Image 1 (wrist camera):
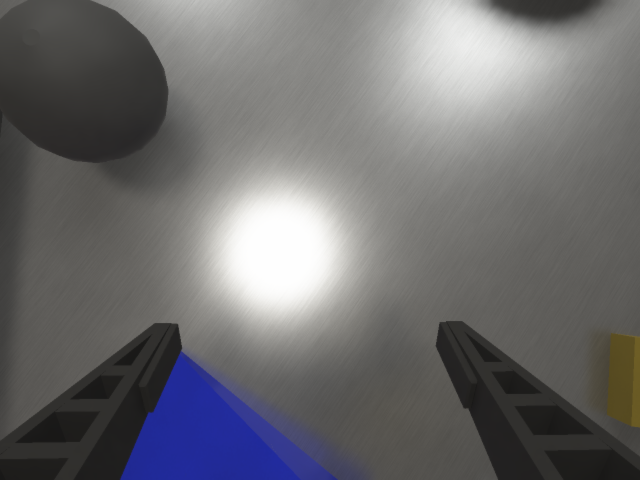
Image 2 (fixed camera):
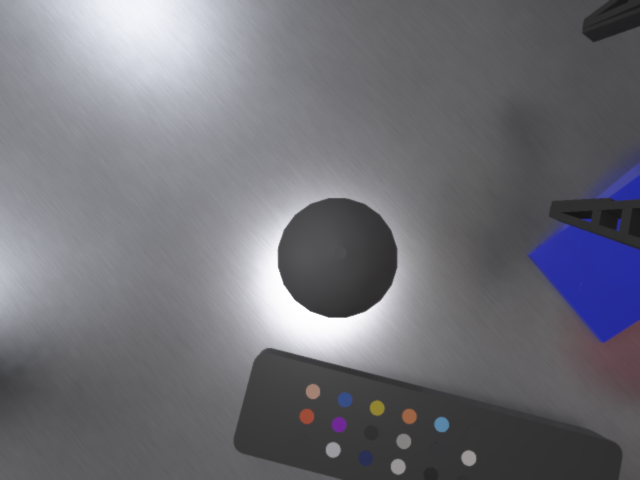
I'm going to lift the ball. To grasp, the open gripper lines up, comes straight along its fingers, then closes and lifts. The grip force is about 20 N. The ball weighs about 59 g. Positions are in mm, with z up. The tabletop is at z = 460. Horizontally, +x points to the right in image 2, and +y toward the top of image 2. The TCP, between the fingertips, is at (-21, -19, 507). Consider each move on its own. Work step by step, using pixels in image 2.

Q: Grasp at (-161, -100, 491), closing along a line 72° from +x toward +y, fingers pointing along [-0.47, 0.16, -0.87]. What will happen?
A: Open fingertips: (240, 380) and (295, 217)
Their height above the table: 31 mm
Way in: a finger hits the ball at (332, 222).
Answer: A finger hits the ball on the way in.

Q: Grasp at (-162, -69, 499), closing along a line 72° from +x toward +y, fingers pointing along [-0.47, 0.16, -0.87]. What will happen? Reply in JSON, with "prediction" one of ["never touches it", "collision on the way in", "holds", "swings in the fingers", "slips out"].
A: Open fingertips: (235, 313) and (292, 149)
Their height above the table: 39 mm
Way in: clear.
Between the pads: nothing. They close 3 mm to the side of it.
Answer: {"prediction": "never touches it"}

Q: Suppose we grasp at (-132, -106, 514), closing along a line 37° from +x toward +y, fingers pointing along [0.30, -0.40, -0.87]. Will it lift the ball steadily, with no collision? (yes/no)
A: Open fingertips: (254, 371) and (406, 256)
Their height above the table: 54 mm
Way in: clear.
The fingers overlap it by 3 mm from their tips.
They only catch its edge, so the first finger pushes it aside.
Answer: no

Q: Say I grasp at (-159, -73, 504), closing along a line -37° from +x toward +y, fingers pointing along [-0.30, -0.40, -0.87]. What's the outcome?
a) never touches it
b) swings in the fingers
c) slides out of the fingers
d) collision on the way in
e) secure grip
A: Open fingertips: (198, 182) and (340, 289)
Their height above the table: 44 mm
Way in: a finger hits the ball at (358, 268).
Answer: d

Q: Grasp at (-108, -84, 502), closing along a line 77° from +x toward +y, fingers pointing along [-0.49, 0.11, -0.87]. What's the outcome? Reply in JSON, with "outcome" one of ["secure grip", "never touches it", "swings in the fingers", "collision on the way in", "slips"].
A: Open fingertips: (363, 349) and (401, 176)
Their height above the table: 42 mm
Way in: clear.
The fingers overlap it by 6 mm from their tips.
They meet a corner or a slope.
That's too steep for friction to hold.
Answer: {"outcome": "slips"}
